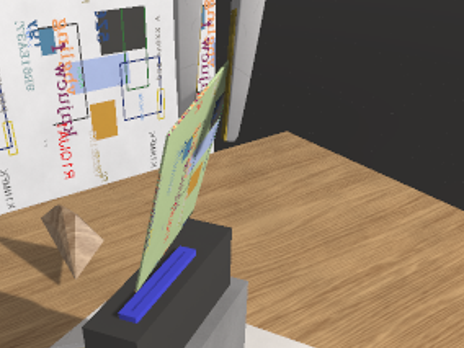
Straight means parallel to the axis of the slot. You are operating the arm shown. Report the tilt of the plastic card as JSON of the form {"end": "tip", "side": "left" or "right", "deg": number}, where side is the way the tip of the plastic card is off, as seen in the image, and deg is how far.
{"end": "tip", "side": "left", "deg": 10}
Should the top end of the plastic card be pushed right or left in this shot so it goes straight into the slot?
Left.
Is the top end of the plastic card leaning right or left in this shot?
Right.
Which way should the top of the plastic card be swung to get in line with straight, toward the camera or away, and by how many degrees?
Away from the camera, 22°
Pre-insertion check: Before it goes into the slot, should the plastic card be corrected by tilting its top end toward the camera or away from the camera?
Its top end should be tilted 22° away from the camera.
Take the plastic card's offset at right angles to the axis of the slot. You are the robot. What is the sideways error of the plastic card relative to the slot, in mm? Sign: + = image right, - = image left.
+3.1 mm
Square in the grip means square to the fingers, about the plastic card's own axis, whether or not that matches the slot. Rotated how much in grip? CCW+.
-29°
